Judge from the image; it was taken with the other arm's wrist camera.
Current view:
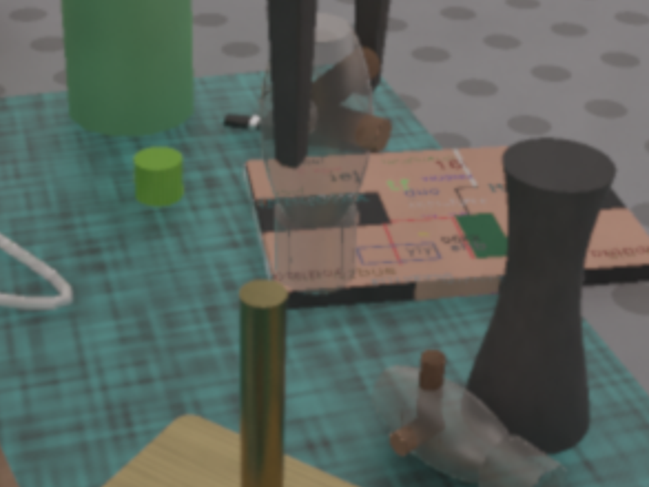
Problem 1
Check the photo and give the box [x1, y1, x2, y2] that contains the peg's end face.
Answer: [239, 279, 287, 307]

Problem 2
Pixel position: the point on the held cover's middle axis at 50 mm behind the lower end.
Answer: (316, 47)

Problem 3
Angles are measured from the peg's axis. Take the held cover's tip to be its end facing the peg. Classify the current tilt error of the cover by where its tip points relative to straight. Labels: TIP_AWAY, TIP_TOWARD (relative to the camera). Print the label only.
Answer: TIP_AWAY

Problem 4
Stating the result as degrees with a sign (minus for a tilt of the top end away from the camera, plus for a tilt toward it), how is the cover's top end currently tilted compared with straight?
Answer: +3°

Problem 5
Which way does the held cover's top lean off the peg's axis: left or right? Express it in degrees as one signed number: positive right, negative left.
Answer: -1

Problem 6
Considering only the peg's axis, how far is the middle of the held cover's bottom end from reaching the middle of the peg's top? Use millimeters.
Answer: 7.8 mm

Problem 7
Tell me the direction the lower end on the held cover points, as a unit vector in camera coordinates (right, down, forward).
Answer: [-0.01, 0.86, 0.51]

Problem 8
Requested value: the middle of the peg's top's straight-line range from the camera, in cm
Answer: 25.4 cm

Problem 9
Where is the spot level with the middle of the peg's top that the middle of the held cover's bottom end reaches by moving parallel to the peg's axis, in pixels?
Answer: (314, 301)

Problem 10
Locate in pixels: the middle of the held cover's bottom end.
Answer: (315, 270)

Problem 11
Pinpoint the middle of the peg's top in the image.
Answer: (263, 293)

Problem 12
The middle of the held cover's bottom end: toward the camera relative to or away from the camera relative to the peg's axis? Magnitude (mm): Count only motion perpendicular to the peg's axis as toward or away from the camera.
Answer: Toward, 2.8 mm

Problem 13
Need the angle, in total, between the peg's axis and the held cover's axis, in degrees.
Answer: 3 degrees
